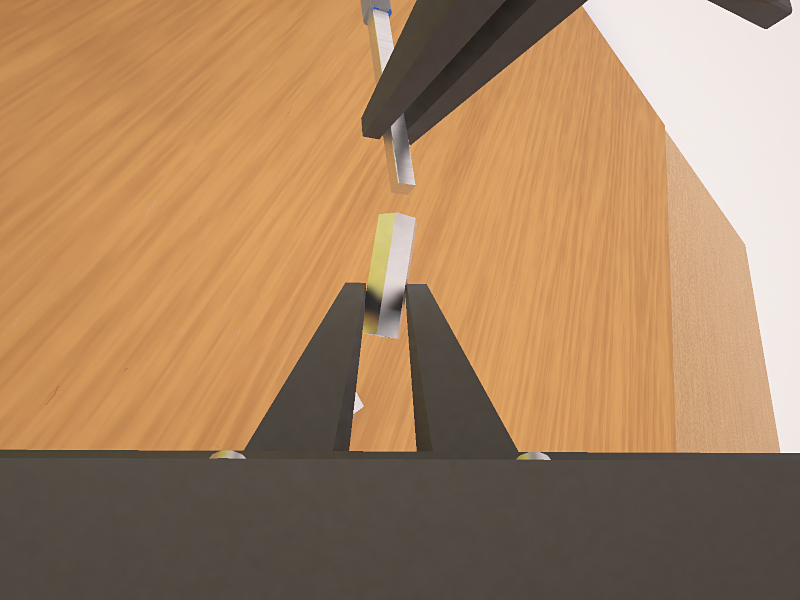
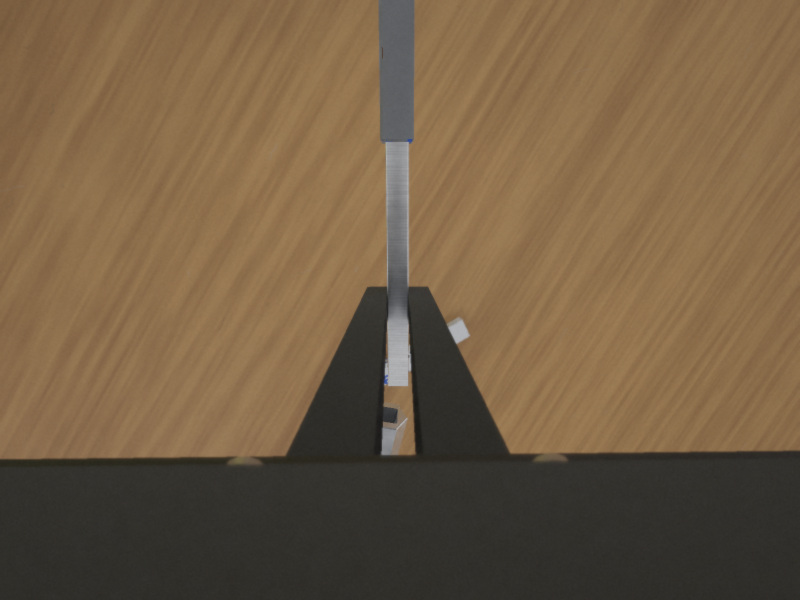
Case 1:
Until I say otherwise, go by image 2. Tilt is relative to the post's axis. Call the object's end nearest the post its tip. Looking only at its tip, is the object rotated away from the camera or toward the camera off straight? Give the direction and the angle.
Toward the camera, 15.7°
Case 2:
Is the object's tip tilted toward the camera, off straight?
Yes.
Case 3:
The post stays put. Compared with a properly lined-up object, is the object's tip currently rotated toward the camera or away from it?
The tip is rotated 15.7° toward the camera.
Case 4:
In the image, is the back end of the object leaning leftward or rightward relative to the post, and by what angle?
Leftward, 10.5°
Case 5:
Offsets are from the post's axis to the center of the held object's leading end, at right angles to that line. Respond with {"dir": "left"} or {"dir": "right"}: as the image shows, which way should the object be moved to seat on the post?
{"dir": "right"}
